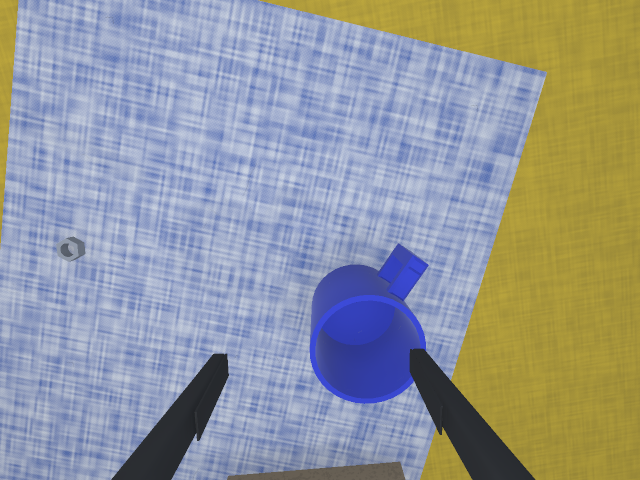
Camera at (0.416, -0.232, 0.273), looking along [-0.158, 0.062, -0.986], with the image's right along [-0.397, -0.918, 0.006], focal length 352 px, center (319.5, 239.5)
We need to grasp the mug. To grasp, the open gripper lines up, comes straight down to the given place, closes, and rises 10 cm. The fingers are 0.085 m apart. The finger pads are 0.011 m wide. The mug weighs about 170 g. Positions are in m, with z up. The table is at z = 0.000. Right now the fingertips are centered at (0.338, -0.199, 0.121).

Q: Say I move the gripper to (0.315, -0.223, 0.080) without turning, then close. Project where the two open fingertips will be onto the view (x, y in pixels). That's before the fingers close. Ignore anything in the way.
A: (298, 347) and (442, 343)

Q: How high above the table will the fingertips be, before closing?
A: 0.080 m

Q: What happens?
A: The fingers miss it, and close on air.

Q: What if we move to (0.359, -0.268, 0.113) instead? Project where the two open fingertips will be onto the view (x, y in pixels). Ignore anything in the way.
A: (345, 263) and (526, 258)

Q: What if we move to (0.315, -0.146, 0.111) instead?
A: (158, 431) and (323, 427)
